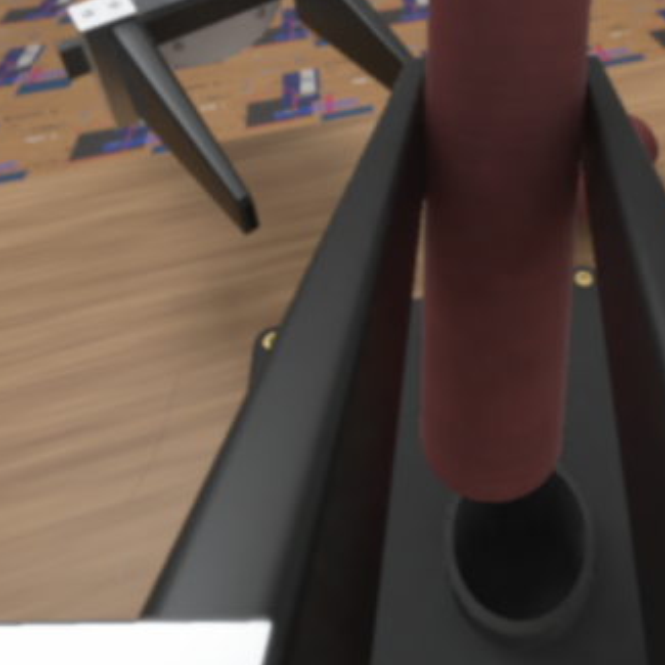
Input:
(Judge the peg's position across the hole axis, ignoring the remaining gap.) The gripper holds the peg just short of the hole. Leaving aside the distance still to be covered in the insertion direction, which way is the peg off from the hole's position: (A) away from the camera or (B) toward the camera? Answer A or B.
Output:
A

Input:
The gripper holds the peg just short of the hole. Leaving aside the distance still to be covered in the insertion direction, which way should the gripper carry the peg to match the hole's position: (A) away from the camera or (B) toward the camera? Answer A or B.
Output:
B

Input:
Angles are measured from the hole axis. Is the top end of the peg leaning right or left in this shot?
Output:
Right.

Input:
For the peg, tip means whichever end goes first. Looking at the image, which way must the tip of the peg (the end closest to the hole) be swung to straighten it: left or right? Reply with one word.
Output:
right

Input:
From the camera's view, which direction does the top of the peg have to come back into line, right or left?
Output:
Left

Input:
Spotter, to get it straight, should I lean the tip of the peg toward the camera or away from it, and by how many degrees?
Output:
Away from the camera, 12.5°

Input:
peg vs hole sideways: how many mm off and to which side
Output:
5 mm, left
